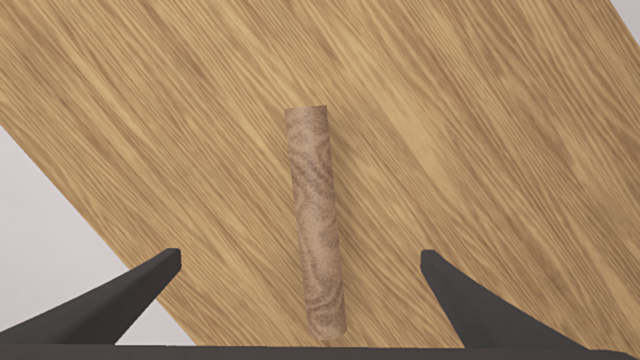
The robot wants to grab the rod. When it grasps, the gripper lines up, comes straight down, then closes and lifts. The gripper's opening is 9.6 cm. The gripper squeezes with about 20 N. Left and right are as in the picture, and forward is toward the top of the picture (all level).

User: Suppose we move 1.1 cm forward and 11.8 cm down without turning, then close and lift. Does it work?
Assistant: Yes

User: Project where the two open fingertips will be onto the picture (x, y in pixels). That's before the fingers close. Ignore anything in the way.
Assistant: [241, 183] and [381, 183]

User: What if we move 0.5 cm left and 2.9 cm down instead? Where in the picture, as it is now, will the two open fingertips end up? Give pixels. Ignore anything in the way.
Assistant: [192, 236] and [395, 238]

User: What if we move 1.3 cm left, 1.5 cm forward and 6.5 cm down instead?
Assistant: [198, 191] and [371, 191]

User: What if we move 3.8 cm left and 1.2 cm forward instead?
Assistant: [84, 229] and [324, 231]

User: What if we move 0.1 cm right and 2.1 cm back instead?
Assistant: [186, 306] and [420, 308]

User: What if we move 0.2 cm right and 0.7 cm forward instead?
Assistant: [186, 242] and [427, 243]

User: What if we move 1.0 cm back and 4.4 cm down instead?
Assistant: [212, 246] and [399, 247]
